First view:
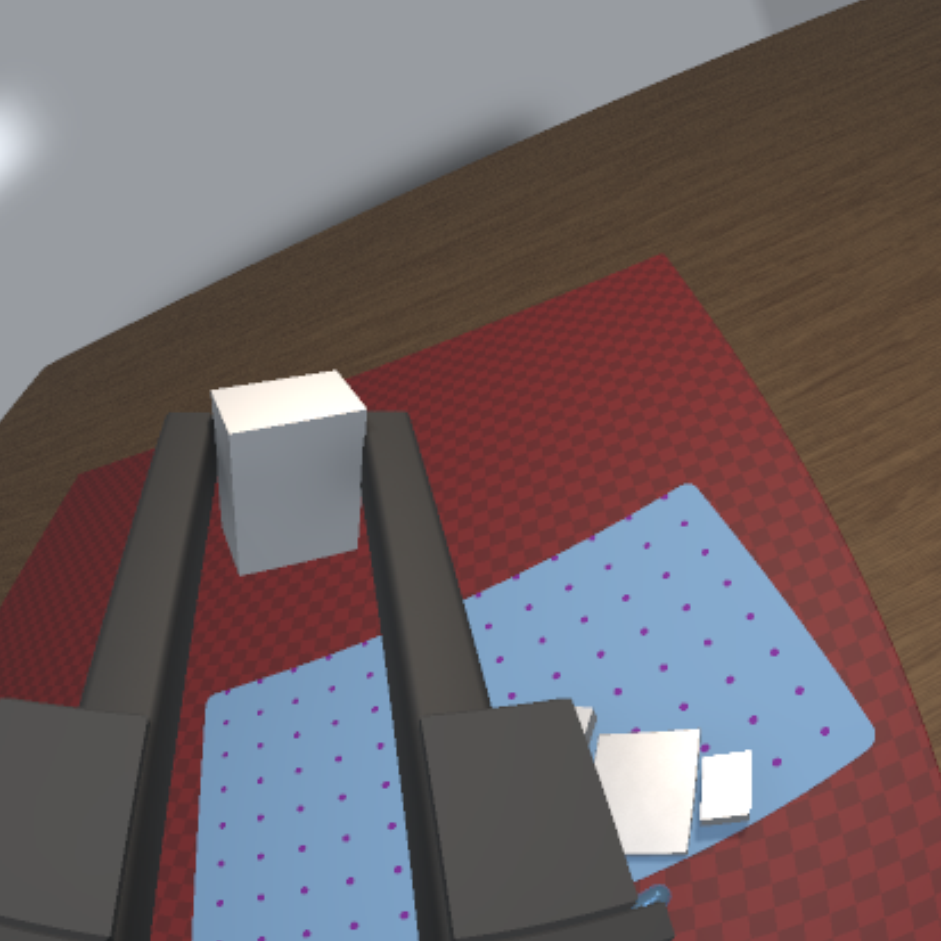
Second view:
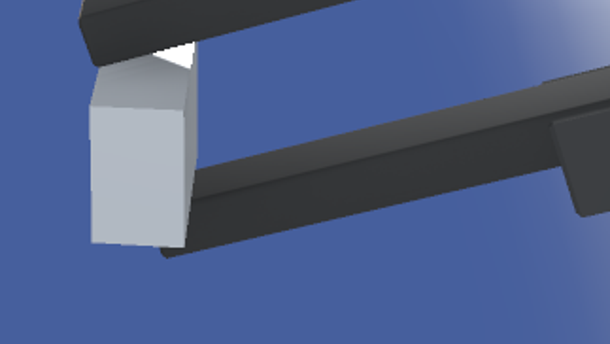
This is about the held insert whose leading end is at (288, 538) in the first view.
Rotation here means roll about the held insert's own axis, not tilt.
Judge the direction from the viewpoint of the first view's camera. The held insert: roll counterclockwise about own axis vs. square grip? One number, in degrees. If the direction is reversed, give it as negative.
18

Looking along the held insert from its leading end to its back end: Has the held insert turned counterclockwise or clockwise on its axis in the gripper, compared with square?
Clockwise

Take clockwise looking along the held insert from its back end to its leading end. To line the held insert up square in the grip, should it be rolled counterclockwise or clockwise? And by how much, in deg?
Clockwise, 18°

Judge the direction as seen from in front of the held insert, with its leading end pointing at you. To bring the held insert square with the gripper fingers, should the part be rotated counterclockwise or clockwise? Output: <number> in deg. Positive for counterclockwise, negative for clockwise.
18
